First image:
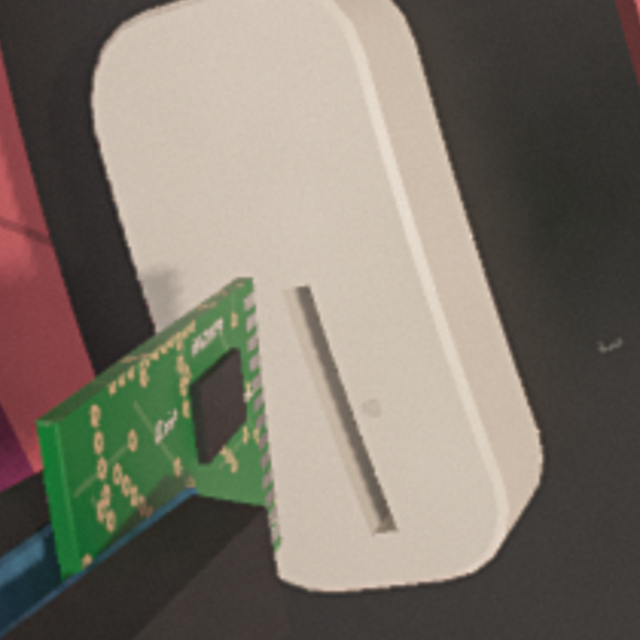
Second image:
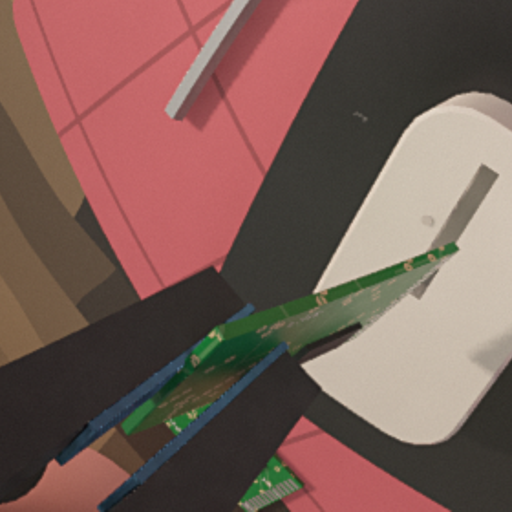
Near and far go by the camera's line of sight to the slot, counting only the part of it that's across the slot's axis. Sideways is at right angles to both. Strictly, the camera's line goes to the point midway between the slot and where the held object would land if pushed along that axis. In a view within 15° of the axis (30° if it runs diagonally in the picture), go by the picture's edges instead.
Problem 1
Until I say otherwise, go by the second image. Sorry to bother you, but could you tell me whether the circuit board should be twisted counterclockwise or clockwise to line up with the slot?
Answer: Counterclockwise
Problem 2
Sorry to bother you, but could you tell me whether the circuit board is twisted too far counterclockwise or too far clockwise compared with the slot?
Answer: Clockwise
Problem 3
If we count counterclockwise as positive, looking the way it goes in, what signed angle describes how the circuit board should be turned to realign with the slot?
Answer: 14°
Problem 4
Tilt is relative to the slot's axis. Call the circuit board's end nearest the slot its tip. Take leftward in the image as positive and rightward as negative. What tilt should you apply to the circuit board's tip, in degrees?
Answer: 12°
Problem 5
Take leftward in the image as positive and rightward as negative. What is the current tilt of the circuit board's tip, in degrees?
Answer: -12°
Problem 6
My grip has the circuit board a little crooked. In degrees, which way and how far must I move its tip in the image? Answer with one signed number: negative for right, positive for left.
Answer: 12°
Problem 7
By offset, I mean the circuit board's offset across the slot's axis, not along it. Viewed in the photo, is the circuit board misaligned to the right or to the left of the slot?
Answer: Left
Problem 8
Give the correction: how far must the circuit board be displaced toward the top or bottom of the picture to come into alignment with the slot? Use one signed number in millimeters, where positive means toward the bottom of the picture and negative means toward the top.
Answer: -4.8 mm
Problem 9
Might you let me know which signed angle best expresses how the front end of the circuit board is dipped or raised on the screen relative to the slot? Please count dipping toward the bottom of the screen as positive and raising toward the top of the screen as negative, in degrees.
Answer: +7°
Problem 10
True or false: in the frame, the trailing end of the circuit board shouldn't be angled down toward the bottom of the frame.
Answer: False
